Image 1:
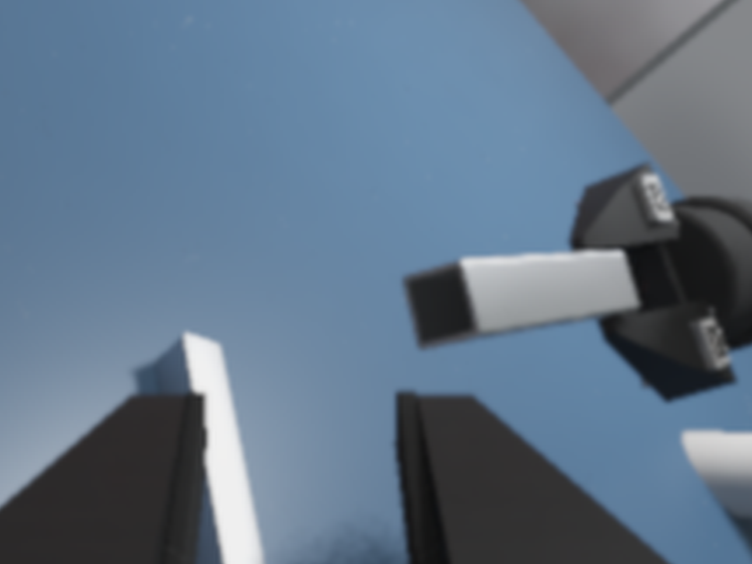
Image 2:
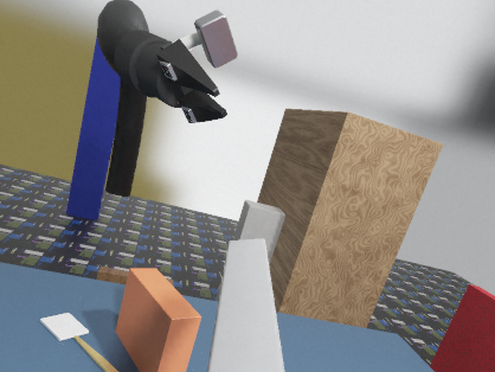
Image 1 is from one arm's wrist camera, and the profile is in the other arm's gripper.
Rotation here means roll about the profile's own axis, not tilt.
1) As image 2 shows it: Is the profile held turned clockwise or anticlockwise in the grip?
anticlockwise
